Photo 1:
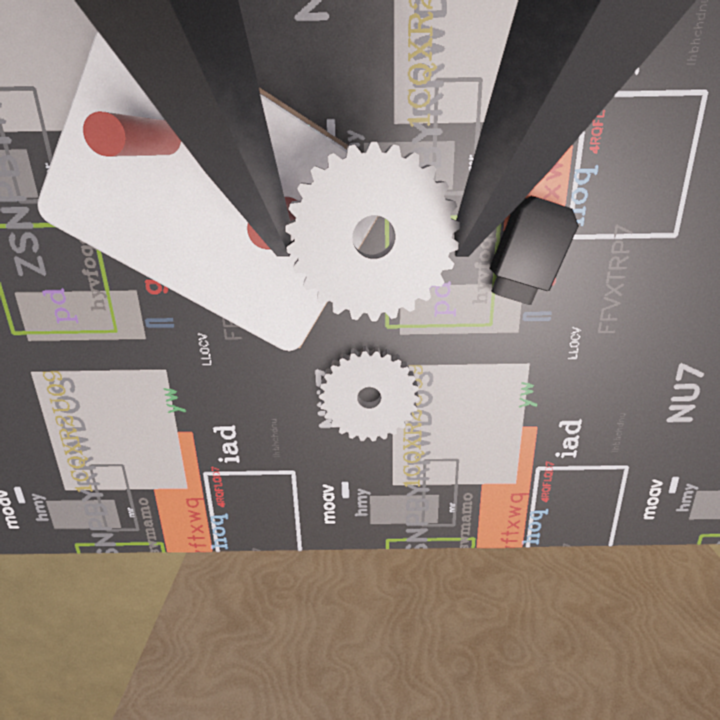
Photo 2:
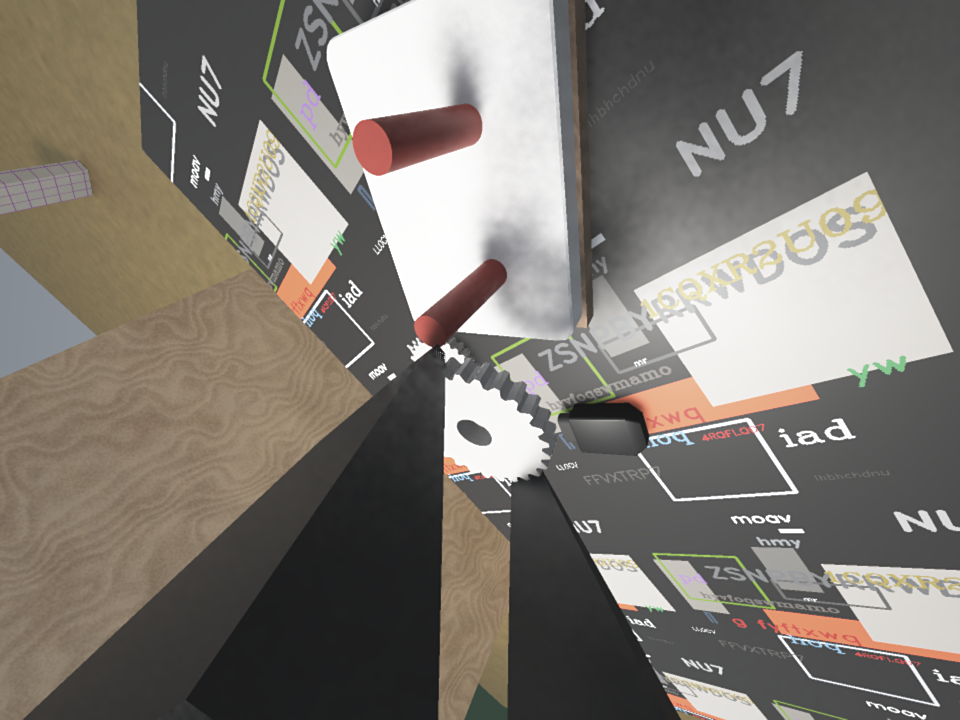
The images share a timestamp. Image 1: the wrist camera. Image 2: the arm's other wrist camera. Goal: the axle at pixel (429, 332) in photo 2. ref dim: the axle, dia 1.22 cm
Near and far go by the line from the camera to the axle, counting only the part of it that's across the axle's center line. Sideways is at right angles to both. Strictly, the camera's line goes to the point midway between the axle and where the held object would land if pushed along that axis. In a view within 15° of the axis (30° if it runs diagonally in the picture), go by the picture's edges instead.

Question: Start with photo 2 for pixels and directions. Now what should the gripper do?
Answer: Tilt the gripped gear's tail end 4 degrees left, pivoting on its leading end. Shift the gripped gear 31.5 mm left and 8.9 mm toward the camera. Then push it straight on.
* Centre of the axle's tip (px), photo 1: (266, 230)
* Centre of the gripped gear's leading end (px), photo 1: (371, 233)
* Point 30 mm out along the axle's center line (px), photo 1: (245, 247)
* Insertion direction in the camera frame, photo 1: [0.00, -0.38, 0.93]
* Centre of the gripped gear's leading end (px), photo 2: (483, 415)
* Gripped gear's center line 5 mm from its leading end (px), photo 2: (477, 426)
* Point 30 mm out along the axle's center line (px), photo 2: (368, 389)
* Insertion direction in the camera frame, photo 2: [0.46, -0.57, 0.69]
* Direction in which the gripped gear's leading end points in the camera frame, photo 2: [0.41, -0.62, 0.67]
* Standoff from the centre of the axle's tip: 5.2 mm
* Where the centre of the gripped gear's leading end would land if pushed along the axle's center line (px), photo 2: (490, 405)
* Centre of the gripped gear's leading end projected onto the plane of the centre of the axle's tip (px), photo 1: (371, 230)
